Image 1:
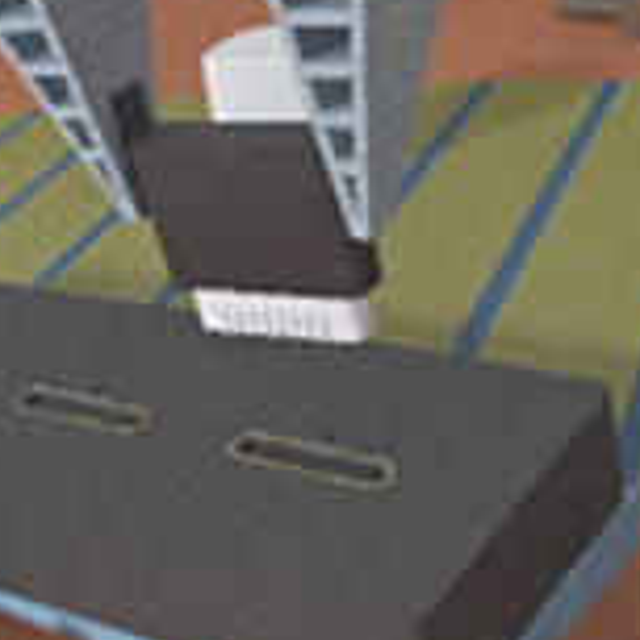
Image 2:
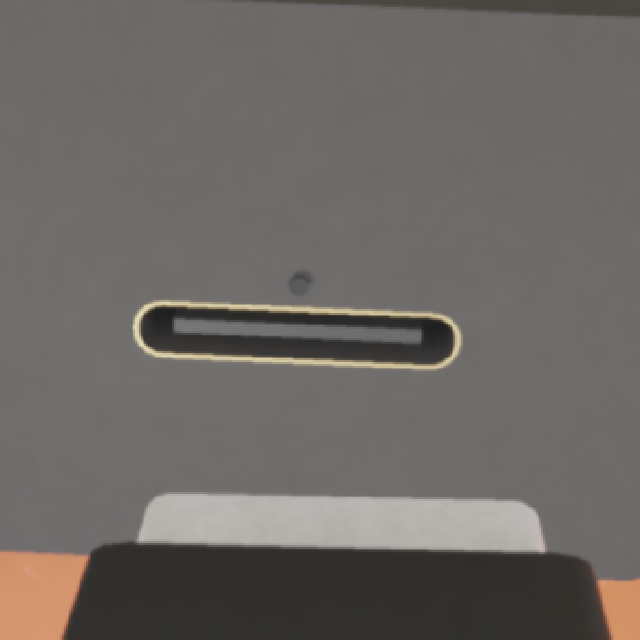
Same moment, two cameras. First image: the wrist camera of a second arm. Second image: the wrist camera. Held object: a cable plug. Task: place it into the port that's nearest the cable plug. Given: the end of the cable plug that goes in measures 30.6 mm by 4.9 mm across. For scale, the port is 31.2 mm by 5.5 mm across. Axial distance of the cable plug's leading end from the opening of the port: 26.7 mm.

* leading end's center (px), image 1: (287, 327)
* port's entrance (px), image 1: (310, 459)
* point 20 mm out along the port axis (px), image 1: (280, 357)
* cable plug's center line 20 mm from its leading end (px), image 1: (254, 210)
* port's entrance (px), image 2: (297, 335)
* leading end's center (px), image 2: (340, 521)
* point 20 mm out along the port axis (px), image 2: (291, 458)
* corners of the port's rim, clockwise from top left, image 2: (139, 303), (456, 317), (452, 366), (140, 352)
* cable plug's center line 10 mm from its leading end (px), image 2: (337, 611)
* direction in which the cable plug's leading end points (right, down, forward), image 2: [0.06, -0.35, 0.94]
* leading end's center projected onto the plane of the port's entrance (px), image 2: (337, 344)
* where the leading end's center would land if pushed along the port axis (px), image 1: (327, 466)
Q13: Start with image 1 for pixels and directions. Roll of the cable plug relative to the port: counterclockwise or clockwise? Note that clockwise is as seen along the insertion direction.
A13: counterclockwise
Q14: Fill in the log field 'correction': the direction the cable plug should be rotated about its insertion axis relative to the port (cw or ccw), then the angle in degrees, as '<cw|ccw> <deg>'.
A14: cw 3
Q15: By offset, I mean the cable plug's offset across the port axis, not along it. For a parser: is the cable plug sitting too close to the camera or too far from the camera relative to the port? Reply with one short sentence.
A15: It is too close to the camera.
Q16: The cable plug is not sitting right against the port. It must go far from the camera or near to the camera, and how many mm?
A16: Far from the camera, by 3.4 mm.
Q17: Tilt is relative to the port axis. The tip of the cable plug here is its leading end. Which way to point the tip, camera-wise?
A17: Away from the camera.
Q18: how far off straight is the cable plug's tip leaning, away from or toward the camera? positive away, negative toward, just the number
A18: -2°
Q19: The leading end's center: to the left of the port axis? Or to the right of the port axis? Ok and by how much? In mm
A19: 2.3 mm right
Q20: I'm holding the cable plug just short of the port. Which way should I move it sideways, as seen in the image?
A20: Left.
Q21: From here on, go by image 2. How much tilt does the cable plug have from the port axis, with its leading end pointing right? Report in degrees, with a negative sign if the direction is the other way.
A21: +2
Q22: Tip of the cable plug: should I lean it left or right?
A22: Left.
